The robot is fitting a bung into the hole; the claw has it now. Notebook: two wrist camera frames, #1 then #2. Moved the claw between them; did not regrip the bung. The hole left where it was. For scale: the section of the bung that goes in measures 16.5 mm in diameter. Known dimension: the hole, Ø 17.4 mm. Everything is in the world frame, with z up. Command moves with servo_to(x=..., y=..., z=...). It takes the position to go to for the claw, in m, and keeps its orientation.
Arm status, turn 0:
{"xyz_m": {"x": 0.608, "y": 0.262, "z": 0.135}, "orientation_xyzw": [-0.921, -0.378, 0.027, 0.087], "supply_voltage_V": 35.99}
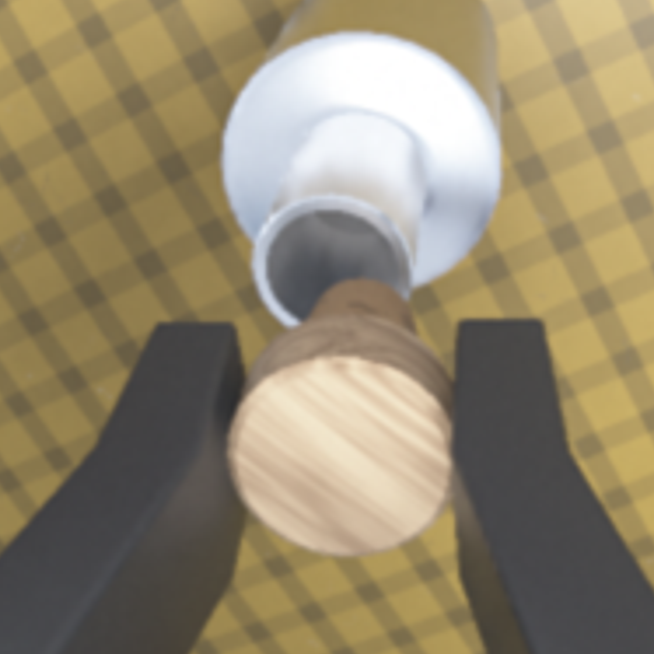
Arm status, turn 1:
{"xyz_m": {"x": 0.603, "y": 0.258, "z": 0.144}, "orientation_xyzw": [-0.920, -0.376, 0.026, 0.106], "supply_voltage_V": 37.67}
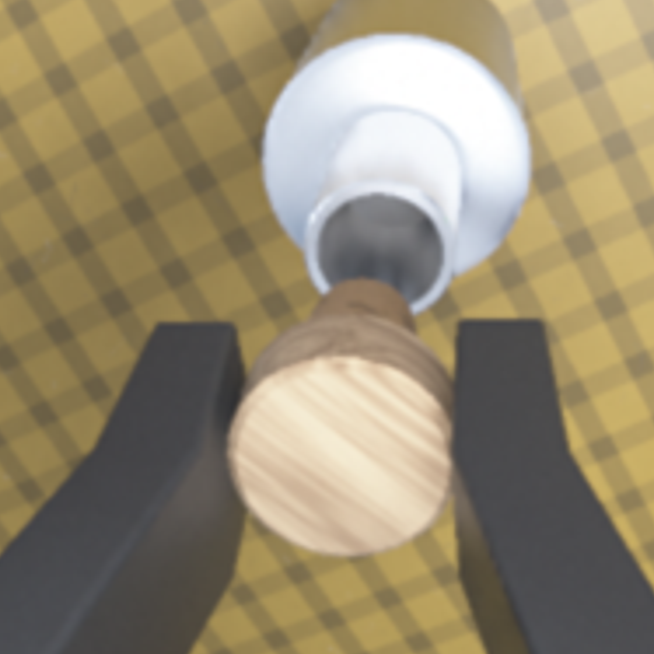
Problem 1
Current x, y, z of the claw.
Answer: {"x": 0.603, "y": 0.258, "z": 0.144}
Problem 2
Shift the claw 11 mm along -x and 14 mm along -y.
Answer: servo_to(x=0.592, y=0.244, z=0.144)
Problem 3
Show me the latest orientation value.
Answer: [-0.920, -0.376, 0.026, 0.106]
